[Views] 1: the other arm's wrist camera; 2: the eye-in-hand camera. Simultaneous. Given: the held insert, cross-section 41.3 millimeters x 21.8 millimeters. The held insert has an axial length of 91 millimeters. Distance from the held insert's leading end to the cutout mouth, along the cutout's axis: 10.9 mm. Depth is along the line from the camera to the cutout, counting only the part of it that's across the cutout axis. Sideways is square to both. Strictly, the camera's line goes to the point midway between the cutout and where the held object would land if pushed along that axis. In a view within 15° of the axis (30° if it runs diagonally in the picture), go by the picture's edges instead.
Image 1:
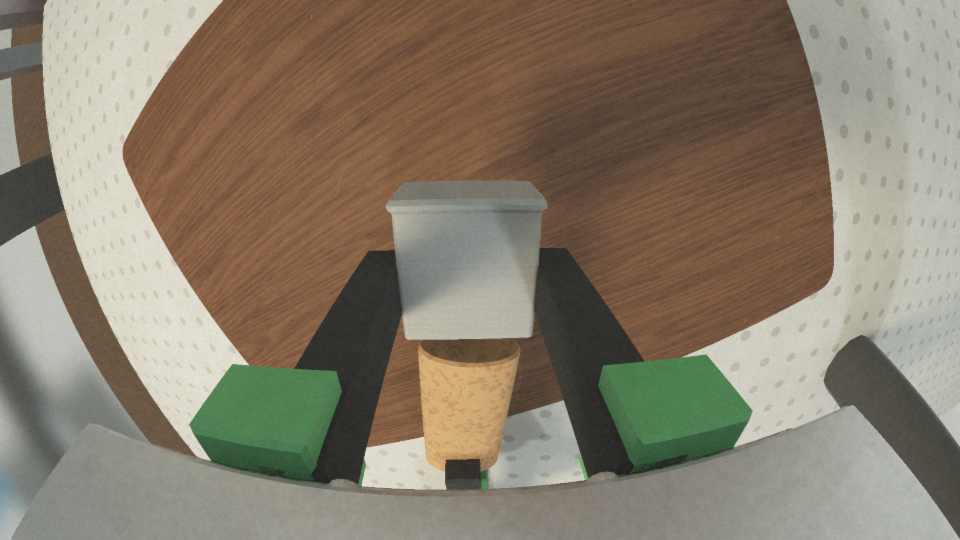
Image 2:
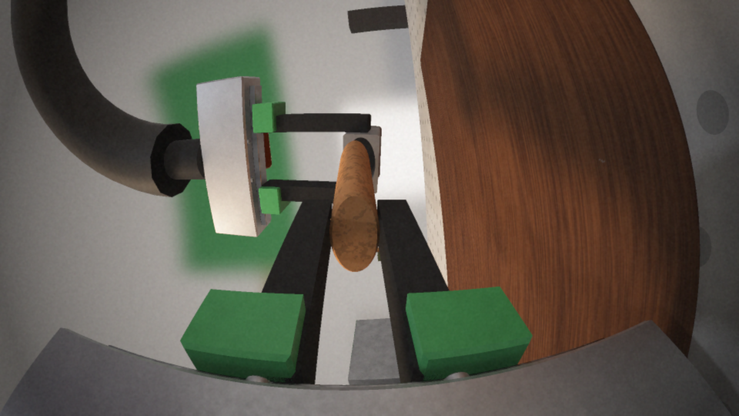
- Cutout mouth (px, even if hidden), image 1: [468, 318]
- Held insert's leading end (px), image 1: [469, 345]
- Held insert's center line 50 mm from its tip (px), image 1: [464, 418]
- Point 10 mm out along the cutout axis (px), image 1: [468, 339]
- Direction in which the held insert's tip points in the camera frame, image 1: [0.09, -0.84, -0.53]
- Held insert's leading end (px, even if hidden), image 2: [354, 167]
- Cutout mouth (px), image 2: [360, 164]
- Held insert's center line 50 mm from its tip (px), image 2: [354, 196]
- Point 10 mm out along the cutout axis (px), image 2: [359, 168]
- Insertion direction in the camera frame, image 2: [0.03, -0.41, 0.91]
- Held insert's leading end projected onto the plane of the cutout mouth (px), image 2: [356, 164]
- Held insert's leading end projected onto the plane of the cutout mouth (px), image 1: [469, 323]
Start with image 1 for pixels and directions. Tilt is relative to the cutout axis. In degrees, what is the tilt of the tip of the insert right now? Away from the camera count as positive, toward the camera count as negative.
-6°
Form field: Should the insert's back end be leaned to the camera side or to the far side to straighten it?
The back end should be leaned 6° to the camera side.
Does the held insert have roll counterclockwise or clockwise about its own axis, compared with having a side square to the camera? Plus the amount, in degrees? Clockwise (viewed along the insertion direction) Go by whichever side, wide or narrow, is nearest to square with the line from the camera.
Clockwise, 4°
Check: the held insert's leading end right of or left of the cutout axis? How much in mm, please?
0 mm
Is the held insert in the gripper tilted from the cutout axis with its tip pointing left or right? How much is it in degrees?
Right, 4°
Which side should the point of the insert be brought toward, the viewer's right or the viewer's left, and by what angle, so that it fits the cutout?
The viewer's left, 4°
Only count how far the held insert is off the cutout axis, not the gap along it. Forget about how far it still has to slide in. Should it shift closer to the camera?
No
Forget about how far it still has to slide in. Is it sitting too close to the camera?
Yes
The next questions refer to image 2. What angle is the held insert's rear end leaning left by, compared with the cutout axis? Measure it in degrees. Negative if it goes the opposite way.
-7
